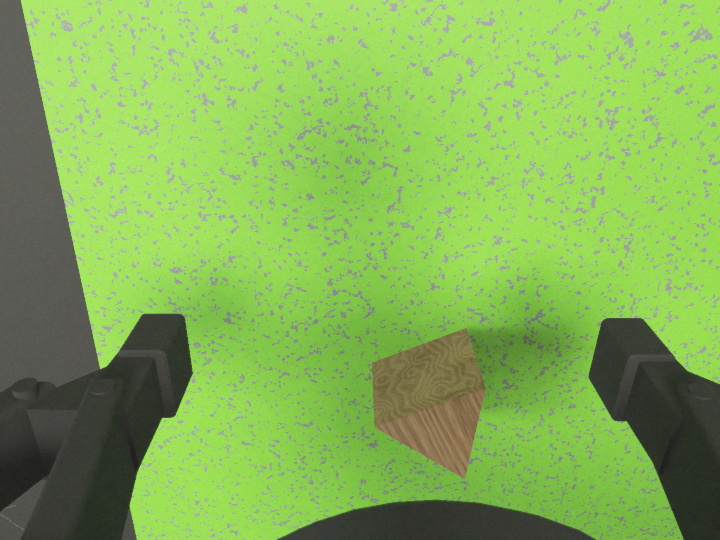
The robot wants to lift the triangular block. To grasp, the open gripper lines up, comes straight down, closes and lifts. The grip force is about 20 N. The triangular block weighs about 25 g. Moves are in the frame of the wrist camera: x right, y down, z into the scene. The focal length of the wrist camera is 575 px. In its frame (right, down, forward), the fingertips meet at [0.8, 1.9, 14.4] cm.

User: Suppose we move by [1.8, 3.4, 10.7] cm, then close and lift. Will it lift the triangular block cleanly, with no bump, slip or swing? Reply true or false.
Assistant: true

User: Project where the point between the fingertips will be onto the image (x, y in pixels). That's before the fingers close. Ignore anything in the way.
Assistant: [419, 391]

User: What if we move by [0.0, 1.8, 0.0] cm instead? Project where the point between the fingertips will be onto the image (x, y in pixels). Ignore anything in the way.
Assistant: [392, 417]

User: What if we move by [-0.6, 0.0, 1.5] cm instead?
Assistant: [368, 340]
